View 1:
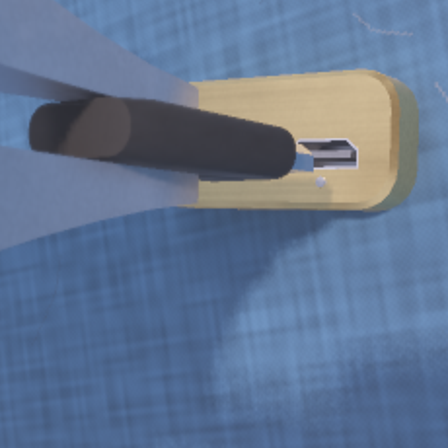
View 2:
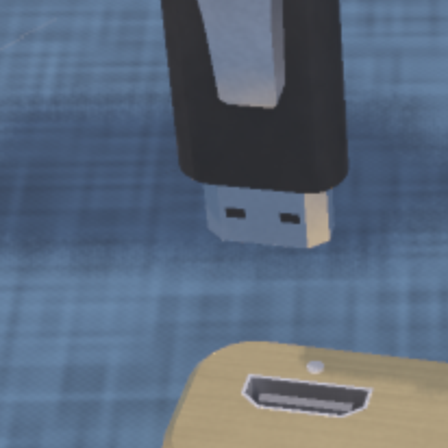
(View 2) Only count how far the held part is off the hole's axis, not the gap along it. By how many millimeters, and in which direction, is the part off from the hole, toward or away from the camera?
4 mm away from the camera
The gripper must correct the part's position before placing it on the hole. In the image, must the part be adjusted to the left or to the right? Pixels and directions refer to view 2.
To the right
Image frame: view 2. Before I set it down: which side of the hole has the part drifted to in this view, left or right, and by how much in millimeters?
Left, 2 millimeters
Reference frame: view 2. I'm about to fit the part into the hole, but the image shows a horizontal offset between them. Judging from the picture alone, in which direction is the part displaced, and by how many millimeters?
Left, 2 mm.
